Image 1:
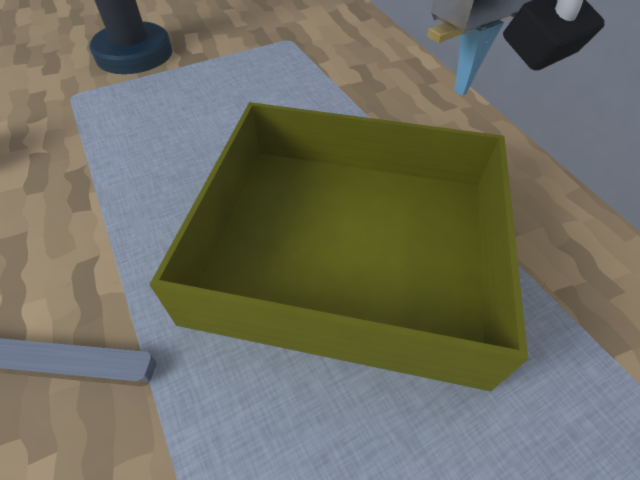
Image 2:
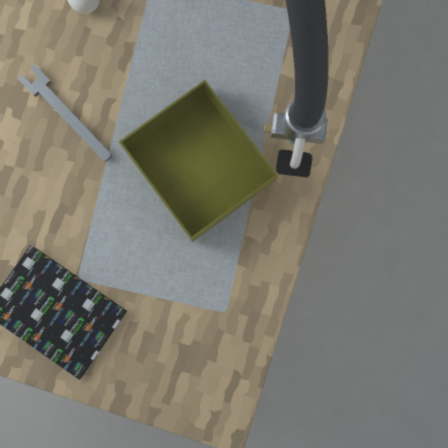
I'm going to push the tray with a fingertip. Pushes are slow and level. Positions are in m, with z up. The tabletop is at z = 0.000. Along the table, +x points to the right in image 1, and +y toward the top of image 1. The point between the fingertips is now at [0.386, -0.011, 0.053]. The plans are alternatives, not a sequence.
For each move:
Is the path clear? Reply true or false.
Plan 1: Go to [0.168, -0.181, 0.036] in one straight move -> false
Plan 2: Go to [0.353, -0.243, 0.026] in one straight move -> false
